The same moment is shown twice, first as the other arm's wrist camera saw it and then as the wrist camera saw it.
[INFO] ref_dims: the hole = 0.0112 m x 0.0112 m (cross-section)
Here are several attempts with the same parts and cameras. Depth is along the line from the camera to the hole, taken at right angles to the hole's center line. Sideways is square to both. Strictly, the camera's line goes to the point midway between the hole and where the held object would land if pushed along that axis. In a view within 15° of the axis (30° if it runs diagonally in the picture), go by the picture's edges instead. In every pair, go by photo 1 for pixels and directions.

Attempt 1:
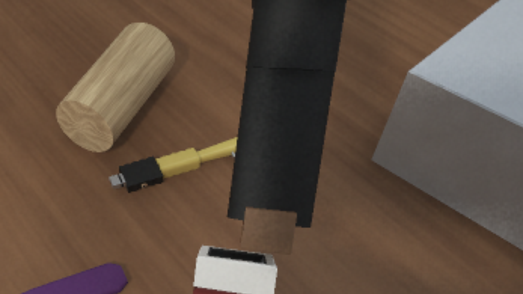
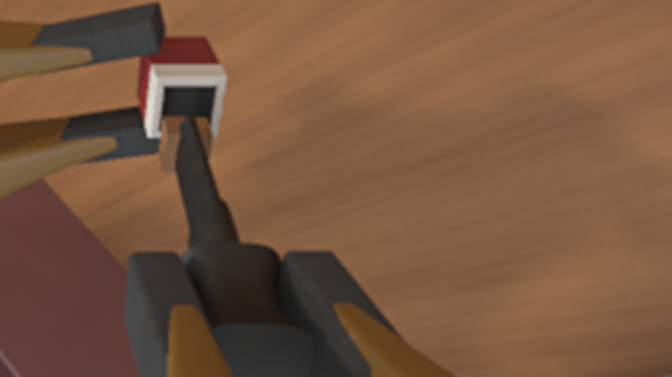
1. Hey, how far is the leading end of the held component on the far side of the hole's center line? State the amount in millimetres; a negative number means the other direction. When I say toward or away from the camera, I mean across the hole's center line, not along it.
-1
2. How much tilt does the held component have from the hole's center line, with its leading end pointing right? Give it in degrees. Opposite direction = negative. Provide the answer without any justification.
0
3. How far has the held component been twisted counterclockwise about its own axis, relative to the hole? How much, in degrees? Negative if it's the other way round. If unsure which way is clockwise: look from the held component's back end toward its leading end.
0

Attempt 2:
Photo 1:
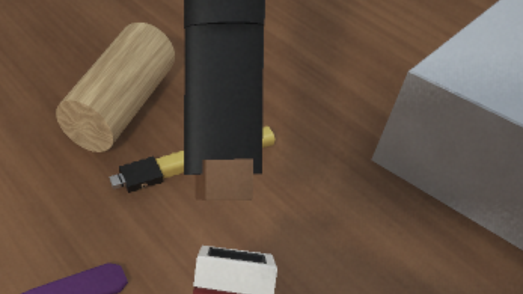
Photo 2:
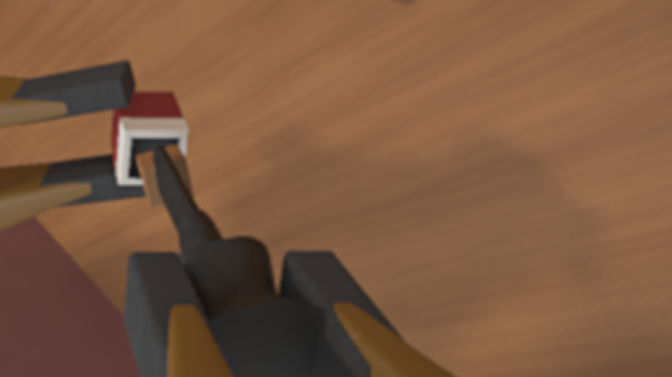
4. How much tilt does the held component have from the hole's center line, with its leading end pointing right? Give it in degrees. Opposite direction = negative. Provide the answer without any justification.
7
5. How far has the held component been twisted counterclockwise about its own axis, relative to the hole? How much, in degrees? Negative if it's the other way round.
16

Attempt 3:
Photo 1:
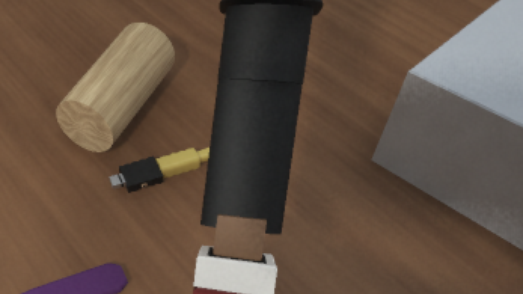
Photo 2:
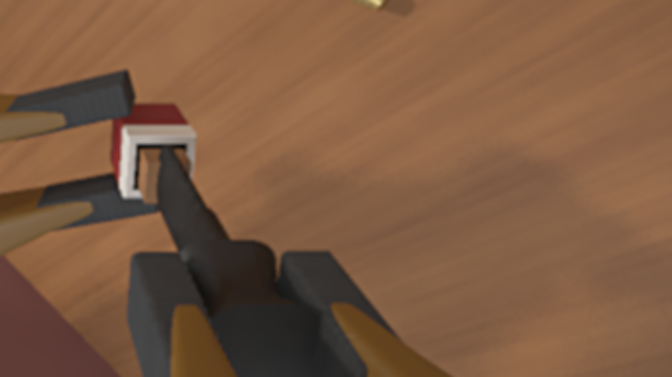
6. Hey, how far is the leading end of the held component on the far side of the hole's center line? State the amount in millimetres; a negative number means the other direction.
0
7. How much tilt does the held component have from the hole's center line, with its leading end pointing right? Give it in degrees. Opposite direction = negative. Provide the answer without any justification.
0
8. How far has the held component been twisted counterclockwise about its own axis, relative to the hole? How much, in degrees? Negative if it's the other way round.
0
